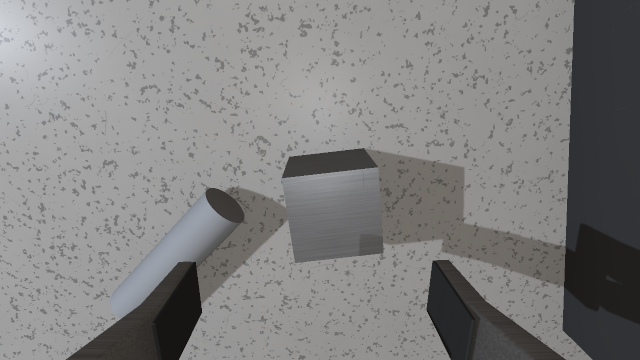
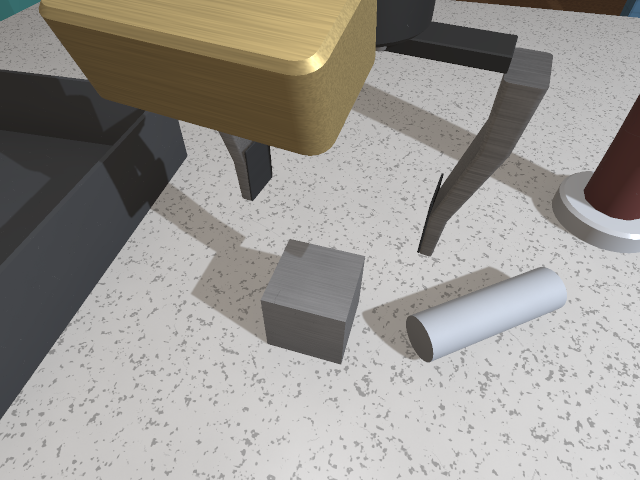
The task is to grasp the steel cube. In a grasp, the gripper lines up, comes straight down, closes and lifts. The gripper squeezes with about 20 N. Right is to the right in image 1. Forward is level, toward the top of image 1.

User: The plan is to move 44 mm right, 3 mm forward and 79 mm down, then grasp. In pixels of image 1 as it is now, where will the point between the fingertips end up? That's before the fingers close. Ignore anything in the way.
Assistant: [383, 205]

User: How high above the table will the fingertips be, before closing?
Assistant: 32 mm

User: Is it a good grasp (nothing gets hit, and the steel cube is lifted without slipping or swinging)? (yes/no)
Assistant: no

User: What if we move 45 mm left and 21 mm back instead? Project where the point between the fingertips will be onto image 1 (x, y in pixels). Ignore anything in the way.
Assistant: [206, 331]

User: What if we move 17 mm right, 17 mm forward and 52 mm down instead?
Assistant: [345, 199]

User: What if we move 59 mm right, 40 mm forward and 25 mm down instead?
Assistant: [448, 172]

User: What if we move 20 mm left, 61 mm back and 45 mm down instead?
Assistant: [282, 327]

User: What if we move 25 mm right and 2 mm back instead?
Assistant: [376, 289]

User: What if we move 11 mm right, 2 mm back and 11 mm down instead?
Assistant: [339, 275]

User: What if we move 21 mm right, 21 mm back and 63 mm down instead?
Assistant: [348, 252]

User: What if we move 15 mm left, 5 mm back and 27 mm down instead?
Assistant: [283, 261]
